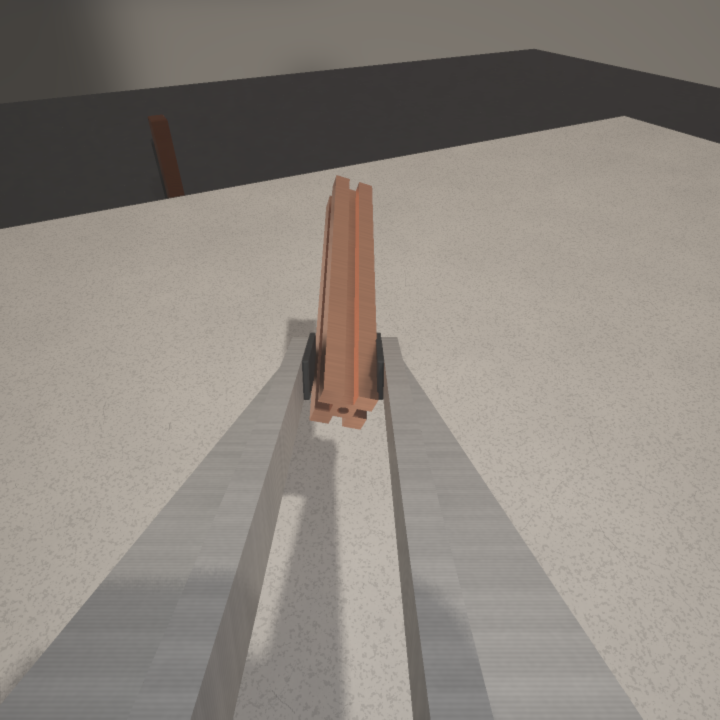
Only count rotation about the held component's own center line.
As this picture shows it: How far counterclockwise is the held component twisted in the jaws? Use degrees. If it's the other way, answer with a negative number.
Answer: -19

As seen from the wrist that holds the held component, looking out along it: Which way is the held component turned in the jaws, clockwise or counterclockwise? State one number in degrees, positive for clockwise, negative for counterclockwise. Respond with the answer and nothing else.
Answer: 19

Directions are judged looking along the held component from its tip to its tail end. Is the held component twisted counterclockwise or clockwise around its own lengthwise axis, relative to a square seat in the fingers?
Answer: Counterclockwise
